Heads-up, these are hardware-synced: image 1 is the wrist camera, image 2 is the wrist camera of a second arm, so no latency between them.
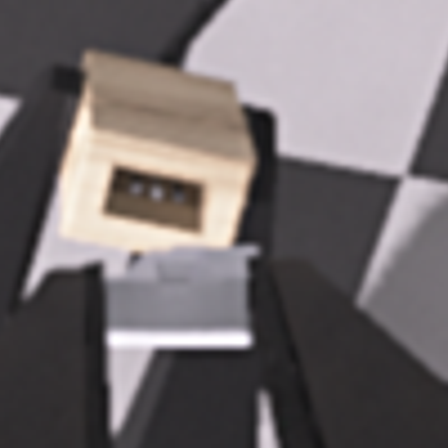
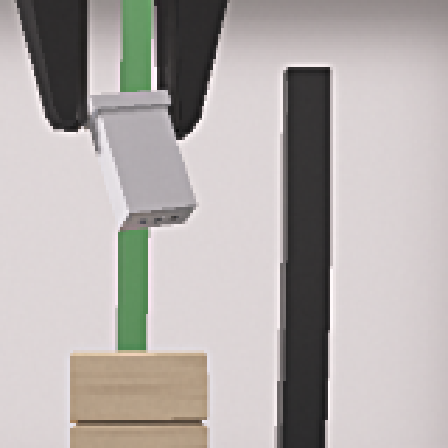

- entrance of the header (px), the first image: (158, 200)
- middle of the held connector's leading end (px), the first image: (203, 273)
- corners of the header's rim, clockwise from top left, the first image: (112, 163), (217, 185), (203, 236), (99, 215)
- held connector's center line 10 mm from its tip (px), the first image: (188, 295)
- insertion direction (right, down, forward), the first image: [-0.01, -0.16, 0.99]
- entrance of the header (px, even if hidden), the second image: (136, 355)
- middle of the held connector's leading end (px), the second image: (158, 219)
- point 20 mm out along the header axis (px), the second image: (135, 190)
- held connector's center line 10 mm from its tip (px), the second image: (137, 148)
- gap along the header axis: 16.6 mm
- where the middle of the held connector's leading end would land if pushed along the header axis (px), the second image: (160, 356)
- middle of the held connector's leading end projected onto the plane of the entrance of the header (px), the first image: (191, 197)
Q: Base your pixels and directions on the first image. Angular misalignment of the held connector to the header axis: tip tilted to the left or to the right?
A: right
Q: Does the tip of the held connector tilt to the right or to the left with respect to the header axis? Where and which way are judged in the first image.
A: right
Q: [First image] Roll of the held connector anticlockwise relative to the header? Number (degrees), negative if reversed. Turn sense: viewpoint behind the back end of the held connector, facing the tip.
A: 16
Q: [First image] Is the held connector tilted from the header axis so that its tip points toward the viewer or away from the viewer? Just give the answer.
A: away
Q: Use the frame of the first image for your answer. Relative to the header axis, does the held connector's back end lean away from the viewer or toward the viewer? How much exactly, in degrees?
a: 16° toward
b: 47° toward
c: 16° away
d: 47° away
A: a
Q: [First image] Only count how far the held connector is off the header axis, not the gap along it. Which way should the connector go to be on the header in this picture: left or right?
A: left
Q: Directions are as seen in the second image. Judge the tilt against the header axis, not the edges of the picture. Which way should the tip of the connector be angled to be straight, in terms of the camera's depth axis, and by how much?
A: Away from the camera, 11°
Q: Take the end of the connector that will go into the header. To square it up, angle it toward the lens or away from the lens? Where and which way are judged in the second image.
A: Away from the lens
